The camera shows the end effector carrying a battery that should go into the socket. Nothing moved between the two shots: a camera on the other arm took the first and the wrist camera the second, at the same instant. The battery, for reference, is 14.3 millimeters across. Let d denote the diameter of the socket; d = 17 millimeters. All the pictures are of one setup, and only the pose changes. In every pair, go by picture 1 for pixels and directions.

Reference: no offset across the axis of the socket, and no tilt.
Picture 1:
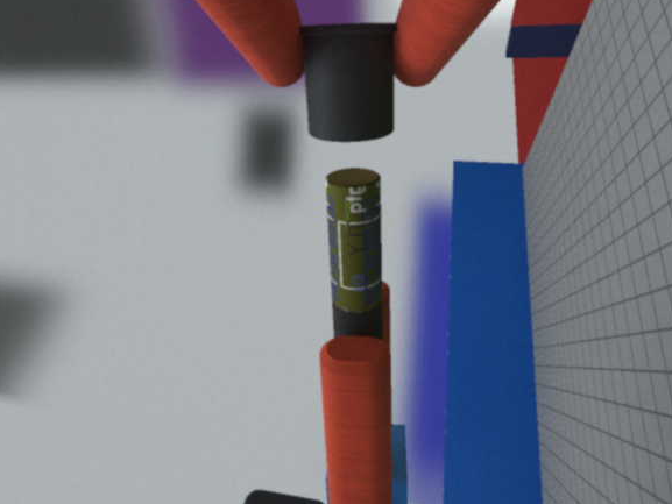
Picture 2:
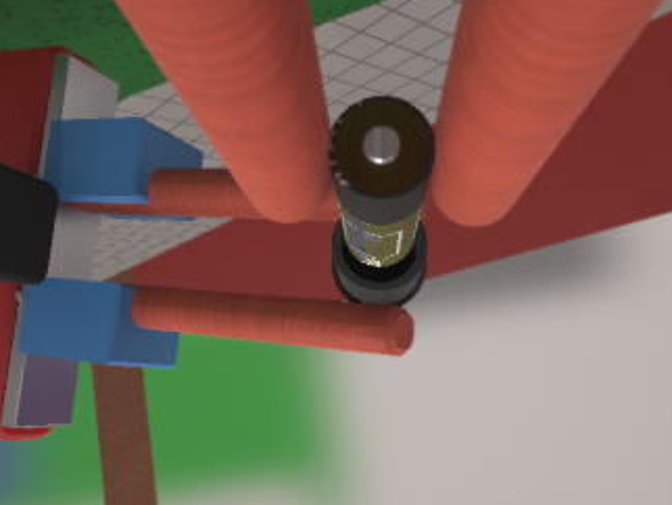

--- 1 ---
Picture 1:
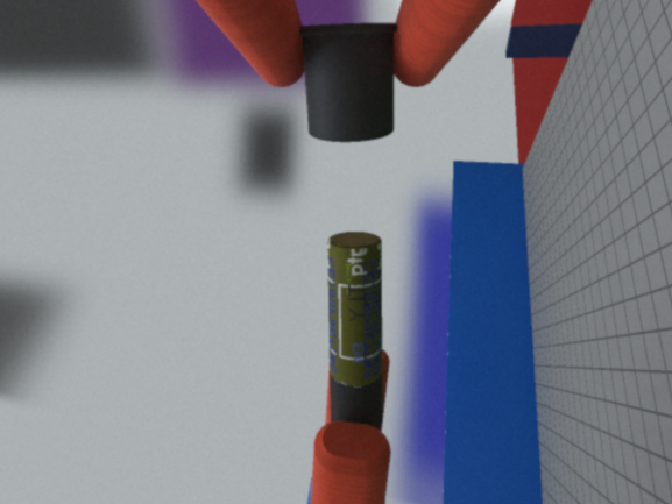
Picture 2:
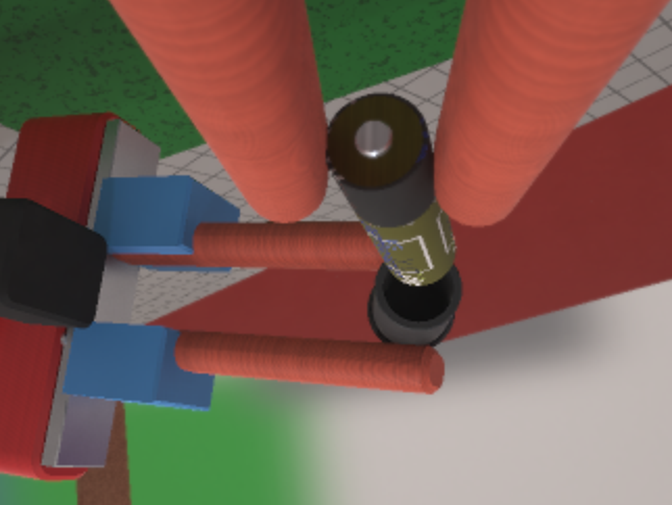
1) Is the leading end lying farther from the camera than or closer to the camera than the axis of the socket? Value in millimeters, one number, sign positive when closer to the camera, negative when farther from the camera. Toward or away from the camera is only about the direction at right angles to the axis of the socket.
2.0

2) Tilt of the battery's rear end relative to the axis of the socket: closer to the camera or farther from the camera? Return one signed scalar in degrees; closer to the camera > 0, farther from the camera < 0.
12

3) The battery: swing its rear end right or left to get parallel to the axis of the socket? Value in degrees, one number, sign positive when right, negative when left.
1

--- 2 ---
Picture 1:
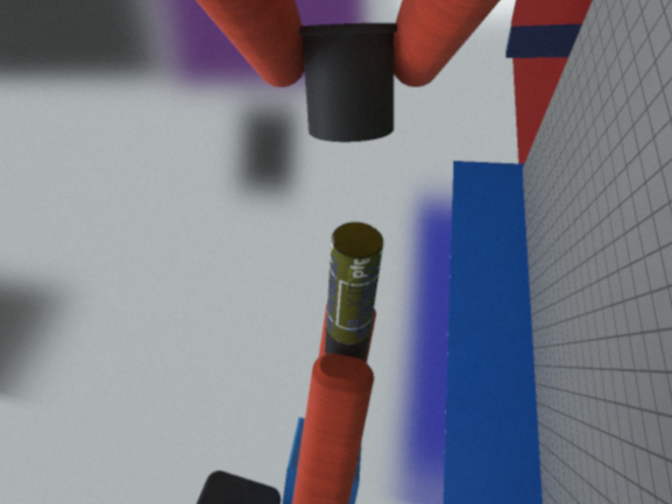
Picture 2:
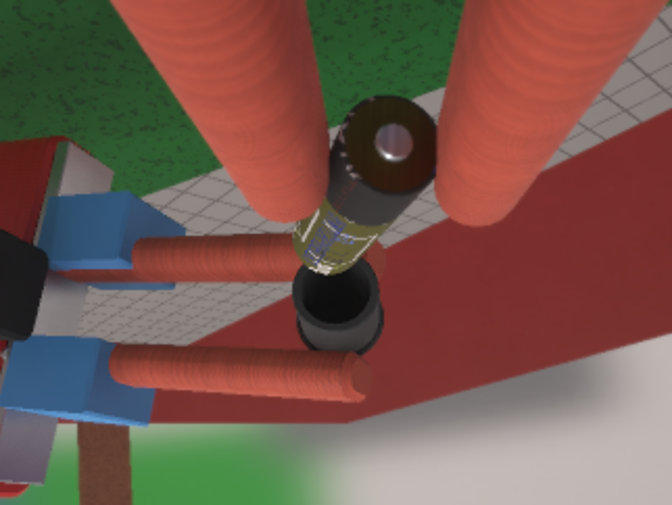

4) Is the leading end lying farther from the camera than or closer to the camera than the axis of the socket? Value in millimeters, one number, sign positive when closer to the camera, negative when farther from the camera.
0.1

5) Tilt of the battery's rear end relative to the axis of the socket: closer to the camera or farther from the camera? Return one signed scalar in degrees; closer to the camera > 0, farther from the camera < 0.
-14

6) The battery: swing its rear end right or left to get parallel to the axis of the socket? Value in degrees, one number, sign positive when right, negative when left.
6

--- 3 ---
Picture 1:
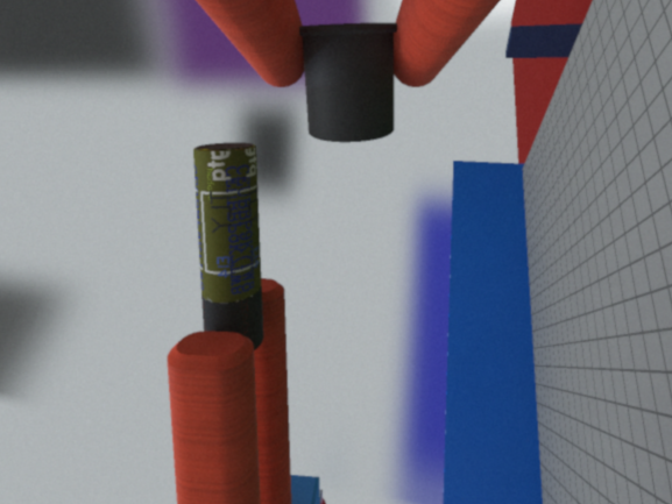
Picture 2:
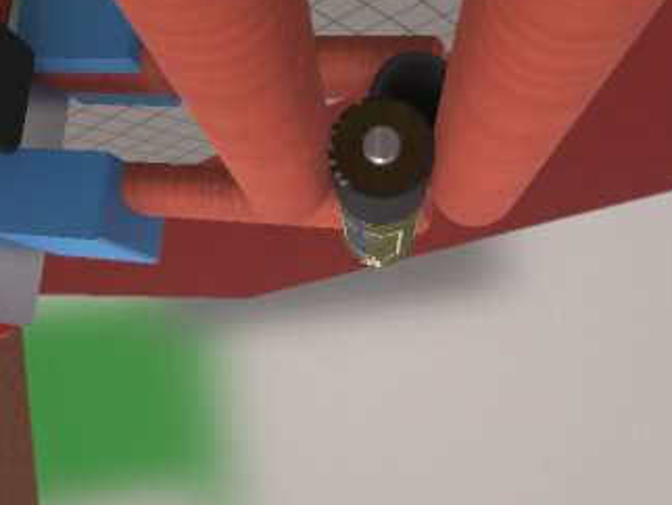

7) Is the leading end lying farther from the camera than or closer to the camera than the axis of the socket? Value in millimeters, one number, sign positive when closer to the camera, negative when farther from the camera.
0.3

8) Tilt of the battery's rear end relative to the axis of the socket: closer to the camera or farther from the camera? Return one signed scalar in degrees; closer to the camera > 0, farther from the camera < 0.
8

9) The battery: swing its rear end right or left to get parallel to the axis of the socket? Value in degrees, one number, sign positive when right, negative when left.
3

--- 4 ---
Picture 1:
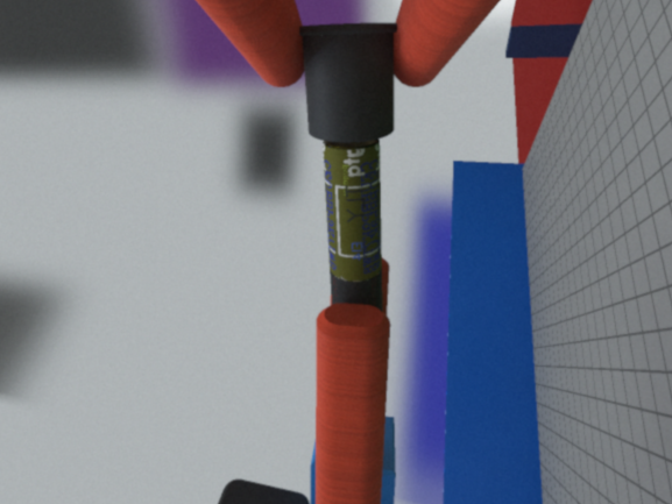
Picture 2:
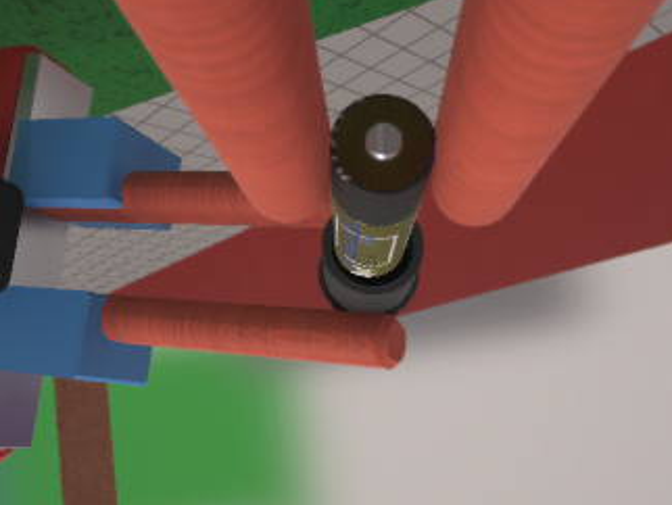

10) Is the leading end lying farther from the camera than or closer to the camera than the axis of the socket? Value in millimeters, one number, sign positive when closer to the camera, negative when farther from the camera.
0.7

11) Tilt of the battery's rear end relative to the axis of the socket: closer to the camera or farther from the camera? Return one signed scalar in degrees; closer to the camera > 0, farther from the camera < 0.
0

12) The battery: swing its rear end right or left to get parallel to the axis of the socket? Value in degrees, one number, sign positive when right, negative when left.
0

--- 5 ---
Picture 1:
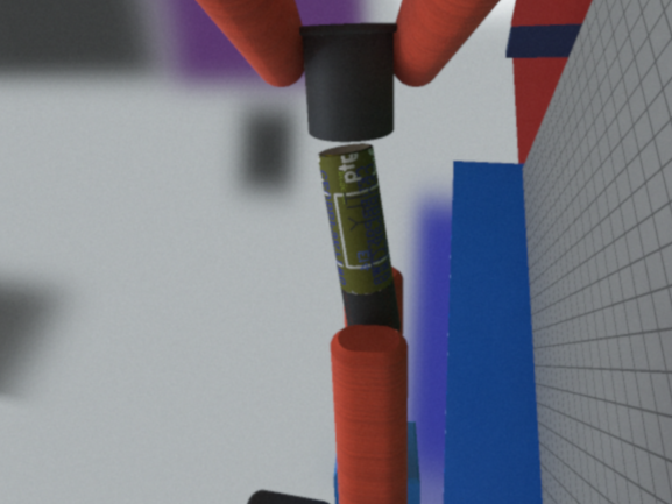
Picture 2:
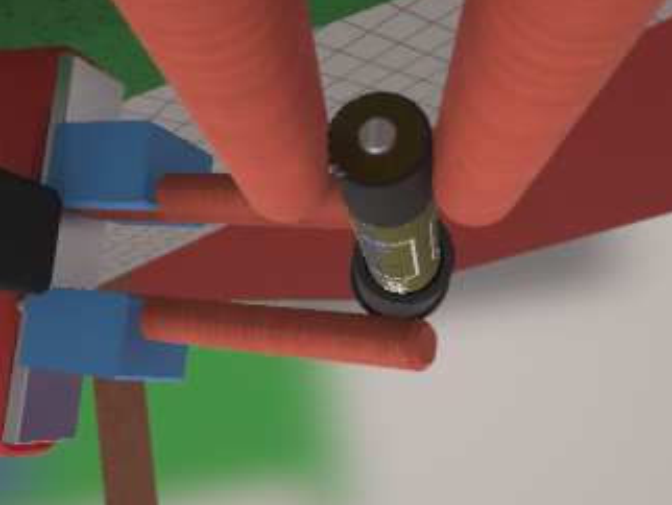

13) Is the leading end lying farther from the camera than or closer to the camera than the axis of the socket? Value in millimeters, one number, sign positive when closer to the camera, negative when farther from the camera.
0.0

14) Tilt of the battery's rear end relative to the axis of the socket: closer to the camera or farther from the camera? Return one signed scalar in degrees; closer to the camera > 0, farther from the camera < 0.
7

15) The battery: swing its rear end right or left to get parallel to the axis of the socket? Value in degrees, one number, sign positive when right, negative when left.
-7
